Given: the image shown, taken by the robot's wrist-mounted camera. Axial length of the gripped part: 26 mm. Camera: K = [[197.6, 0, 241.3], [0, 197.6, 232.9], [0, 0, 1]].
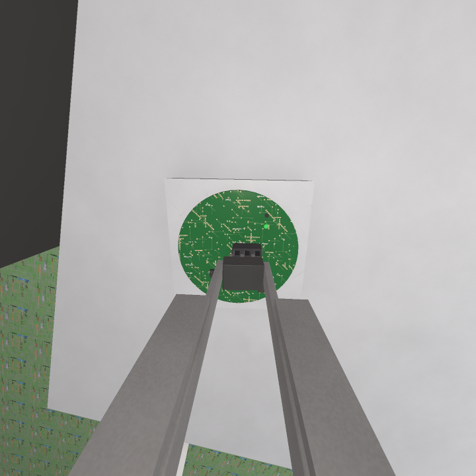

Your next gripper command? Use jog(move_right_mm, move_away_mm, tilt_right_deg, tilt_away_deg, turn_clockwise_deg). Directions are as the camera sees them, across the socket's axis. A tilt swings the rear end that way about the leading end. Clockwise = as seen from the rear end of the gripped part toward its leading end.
jog(3.8, 2.3, -3, 0, -1)
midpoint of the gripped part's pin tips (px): [241, 260]
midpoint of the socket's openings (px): [246, 258]
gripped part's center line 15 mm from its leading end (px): [242, 270]
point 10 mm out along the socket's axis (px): [246, 263]
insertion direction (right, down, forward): [0.02, -0.28, 0.96]
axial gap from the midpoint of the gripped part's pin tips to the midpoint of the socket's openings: 10 mm
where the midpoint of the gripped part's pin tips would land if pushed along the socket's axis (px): [242, 255]
